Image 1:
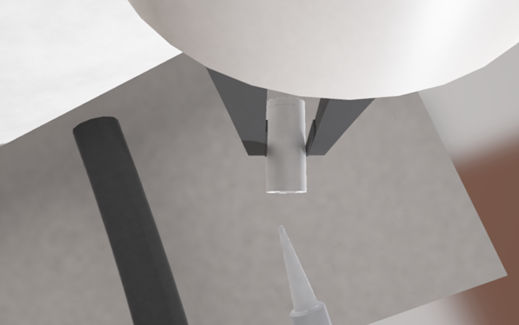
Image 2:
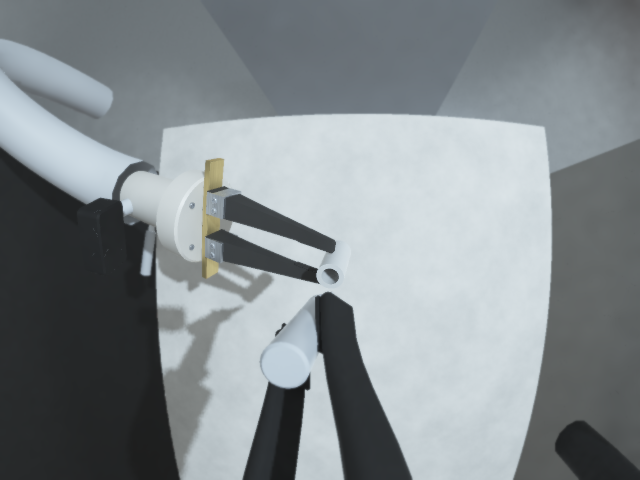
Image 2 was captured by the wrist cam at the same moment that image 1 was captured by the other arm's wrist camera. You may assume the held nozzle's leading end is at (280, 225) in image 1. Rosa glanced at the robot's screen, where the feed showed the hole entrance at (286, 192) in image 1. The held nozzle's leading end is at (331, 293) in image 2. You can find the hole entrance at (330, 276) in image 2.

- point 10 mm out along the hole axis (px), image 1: (286, 215)
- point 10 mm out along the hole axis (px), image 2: (327, 284)
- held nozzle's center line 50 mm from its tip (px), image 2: (315, 318)
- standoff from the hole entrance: 14.5 mm
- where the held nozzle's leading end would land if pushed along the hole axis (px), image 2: (335, 281)
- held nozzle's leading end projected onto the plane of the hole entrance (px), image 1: (279, 192)
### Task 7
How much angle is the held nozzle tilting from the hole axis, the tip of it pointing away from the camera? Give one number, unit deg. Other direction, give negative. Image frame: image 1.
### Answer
+1
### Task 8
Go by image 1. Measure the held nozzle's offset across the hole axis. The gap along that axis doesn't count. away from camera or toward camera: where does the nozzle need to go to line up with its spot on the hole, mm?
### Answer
toward camera, 3.9 mm
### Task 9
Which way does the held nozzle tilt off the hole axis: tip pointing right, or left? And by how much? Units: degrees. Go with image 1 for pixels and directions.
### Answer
left, 18 degrees
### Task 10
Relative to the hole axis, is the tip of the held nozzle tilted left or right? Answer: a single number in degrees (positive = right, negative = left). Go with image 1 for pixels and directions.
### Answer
-18
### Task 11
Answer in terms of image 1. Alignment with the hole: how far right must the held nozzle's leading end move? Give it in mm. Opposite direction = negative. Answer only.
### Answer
+2.8
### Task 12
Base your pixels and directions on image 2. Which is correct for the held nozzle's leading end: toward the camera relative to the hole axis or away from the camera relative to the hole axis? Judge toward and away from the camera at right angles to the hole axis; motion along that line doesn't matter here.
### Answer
away
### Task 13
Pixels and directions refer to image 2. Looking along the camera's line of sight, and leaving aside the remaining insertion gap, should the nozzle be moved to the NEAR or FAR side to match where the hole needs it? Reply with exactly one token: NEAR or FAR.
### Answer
NEAR
